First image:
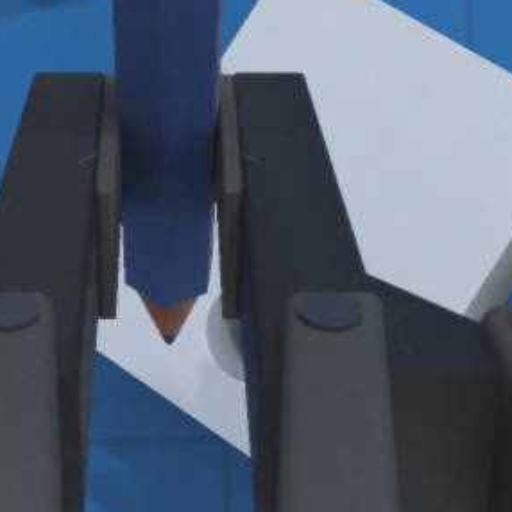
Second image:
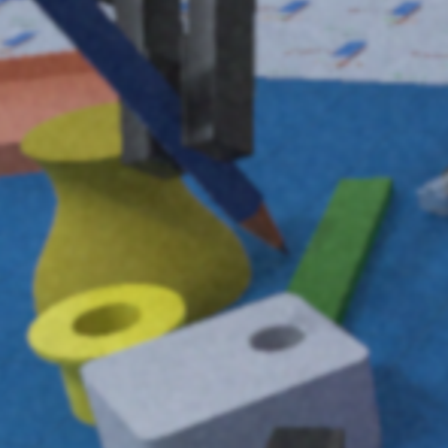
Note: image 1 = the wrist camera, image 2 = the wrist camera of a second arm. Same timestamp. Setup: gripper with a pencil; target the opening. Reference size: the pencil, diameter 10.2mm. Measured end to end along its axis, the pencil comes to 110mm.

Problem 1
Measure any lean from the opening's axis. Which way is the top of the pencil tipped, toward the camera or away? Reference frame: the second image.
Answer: toward
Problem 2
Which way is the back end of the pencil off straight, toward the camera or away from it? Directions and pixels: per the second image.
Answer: Toward the camera, by 12°.
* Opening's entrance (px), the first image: (257, 329)
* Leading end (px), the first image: (169, 340)
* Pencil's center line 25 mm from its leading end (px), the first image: (169, 222)
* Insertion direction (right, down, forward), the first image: [0.29, 0.18, 0.94]
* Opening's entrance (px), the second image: (277, 337)
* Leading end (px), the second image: (287, 254)
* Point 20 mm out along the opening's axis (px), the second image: (262, 261)
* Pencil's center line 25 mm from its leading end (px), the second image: (222, 180)
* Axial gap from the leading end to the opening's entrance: 21.0 mm
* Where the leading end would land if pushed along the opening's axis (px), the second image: (302, 334)
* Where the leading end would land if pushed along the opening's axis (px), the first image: (216, 353)
